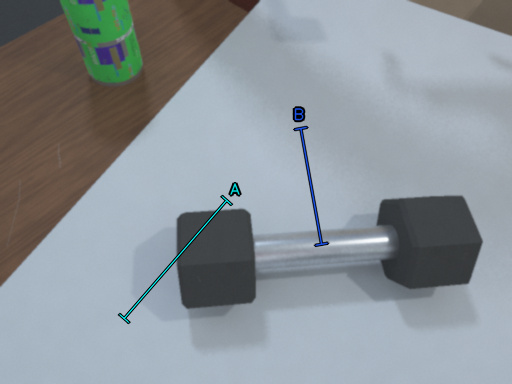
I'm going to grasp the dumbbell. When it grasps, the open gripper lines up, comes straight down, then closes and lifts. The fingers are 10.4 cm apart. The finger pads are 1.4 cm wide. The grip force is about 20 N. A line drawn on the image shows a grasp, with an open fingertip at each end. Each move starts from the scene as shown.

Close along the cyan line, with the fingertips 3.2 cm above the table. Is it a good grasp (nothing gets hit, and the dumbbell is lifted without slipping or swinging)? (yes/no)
no

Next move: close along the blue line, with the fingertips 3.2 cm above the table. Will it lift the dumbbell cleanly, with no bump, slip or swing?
No
